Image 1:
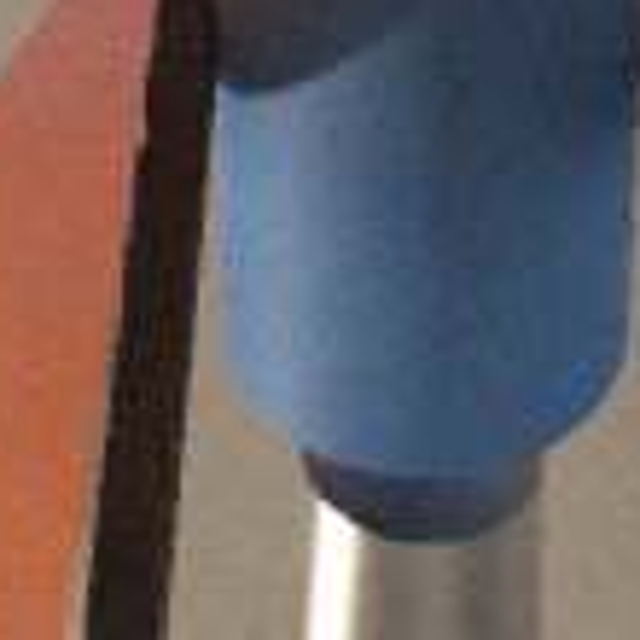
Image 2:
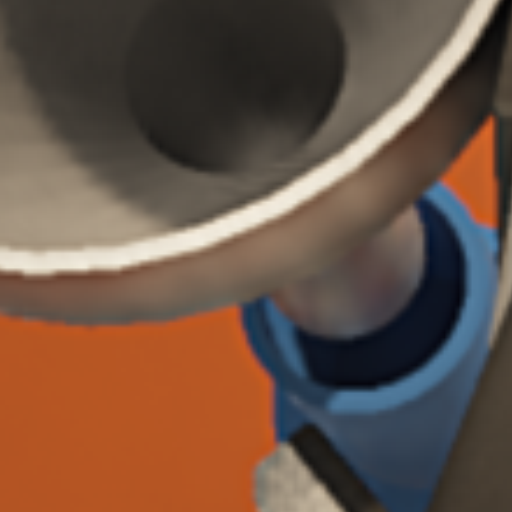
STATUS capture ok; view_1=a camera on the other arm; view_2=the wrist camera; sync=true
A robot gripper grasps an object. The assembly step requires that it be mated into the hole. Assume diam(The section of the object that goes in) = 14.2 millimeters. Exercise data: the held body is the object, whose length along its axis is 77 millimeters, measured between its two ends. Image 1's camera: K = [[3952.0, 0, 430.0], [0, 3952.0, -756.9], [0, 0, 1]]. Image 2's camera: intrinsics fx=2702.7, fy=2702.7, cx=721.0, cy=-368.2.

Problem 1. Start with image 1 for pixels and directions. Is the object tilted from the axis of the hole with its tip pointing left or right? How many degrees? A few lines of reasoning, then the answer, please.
Tip at x=423, y=449
10 mm back along its center line: x=415, y=601
If it were straight, that would be at x=421, y=597
The difference has a component of 6.0 px left
At about 20.95 px/mm, that's 6.0 / 20.95 = 0.3 mm
Its rear end leans asin(0.3 / 10) = 2° that way, so its tip points right
Answer: 2 deg right
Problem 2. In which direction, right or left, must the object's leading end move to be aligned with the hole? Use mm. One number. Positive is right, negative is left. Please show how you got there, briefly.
Tip at x=423, y=449, hole at x=426, y=321
Gap along the axis ≈ 8.2 mm
Pushed straight in, it lands at x=425, y=322
Its miss has a component of 1.3 px left
Scale that way ≈ 22.01 px/mm
Offset = 1.3 / 22.01 = 0.1 mm
Answer: +0.1
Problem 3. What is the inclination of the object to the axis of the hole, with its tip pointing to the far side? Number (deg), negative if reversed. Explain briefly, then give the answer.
Tip at x=423, y=449
10 mm back along its center line: x=415, y=601
If it were straight, that would be at x=421, y=597
The difference has a component of 4.1 px to the near side
At about 16.84 px/mm, that's 4.1 / 16.84 = 0.2 mm
Its rear end leans asin(0.2 / 10) = 1° that way, so its tip points to the far side
Answer: +1
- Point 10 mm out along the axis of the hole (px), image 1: x=424, y=476
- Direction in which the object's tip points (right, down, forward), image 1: [0.04, -0.87, -0.49]
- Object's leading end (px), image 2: x=343, y=255
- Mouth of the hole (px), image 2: x=363, y=283
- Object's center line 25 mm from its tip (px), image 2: x=285, y=154
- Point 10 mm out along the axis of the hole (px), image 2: x=337, y=249
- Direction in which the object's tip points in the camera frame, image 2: [0.02, 0.46, 0.89]
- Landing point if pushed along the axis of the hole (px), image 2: x=364, y=284
